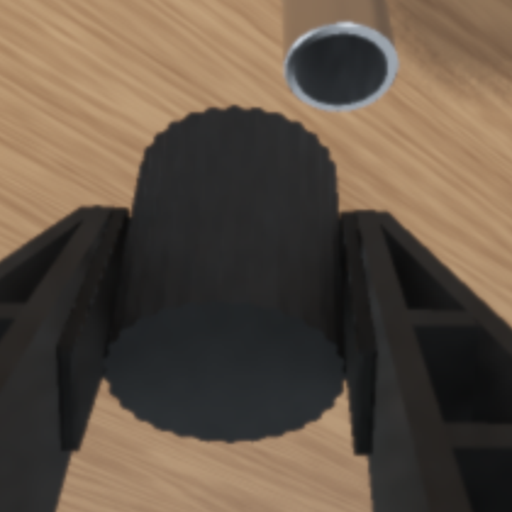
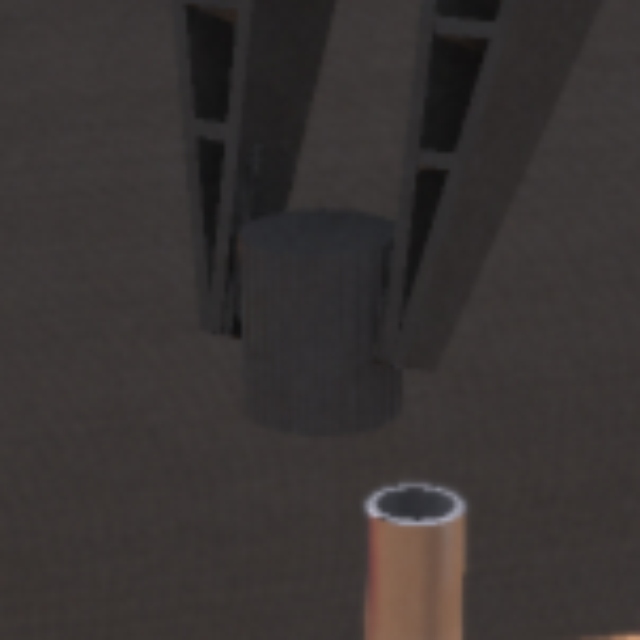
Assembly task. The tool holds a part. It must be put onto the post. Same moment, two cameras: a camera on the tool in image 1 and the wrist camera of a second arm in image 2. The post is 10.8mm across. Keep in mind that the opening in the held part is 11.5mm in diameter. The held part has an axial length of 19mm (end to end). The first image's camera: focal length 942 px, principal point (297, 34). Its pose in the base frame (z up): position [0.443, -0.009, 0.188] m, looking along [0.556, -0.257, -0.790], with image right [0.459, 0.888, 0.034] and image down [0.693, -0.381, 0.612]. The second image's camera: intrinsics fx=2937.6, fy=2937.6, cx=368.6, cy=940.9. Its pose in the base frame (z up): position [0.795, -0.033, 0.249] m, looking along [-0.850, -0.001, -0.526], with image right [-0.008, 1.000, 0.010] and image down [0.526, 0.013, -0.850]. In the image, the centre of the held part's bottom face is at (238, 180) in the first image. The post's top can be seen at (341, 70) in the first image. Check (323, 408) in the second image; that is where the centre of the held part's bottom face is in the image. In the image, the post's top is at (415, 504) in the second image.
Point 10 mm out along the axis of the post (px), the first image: (349, 145)
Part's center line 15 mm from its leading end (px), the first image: (228, 325)
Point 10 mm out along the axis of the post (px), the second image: (417, 417)
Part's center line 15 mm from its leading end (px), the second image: (320, 272)
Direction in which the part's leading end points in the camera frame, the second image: [0.01, 0.87, 0.50]
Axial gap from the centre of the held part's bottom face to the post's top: 10.4 mm
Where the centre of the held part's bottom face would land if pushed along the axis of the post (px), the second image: (323, 498)
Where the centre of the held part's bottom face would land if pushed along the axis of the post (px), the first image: (240, 100)

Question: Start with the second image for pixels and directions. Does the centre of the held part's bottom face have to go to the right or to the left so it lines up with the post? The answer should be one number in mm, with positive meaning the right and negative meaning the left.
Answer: +10.1

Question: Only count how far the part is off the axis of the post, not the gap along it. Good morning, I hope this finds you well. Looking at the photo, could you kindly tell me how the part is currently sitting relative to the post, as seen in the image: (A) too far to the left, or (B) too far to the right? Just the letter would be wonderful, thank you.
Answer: A

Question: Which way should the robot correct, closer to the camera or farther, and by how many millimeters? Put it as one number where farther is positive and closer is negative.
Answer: -1.4 mm
